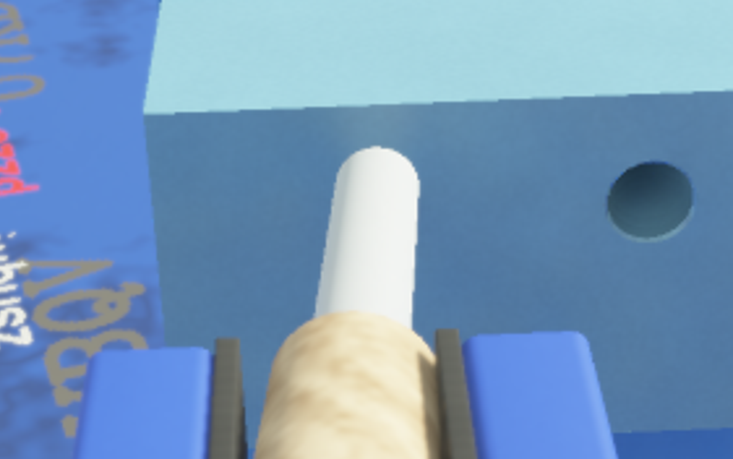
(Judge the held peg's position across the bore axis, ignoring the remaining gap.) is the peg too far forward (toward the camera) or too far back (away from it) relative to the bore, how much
too far forward, 12 mm

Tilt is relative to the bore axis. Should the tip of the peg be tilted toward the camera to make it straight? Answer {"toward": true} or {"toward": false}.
{"toward": true}

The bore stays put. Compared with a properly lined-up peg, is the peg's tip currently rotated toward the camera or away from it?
The tip is rotated 5.4° away from the camera.

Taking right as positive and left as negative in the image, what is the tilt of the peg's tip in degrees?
3.6°

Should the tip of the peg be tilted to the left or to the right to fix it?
The tip should be tilted to the left.

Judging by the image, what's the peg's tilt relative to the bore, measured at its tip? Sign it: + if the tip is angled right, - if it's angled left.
3.6°

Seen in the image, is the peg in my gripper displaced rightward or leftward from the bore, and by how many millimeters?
Leftward, 25 mm

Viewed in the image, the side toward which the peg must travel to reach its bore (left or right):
Right

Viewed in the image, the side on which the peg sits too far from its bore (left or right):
Left
